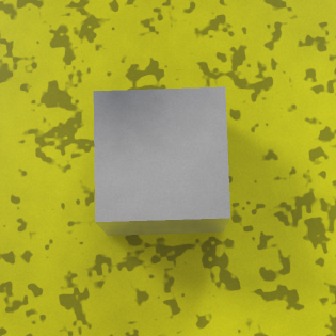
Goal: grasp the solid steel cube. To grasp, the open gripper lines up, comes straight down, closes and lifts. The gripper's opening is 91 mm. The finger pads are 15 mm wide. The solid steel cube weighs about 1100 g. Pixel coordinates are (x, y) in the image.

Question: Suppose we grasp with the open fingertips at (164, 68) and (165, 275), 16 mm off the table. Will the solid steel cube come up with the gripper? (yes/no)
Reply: yes
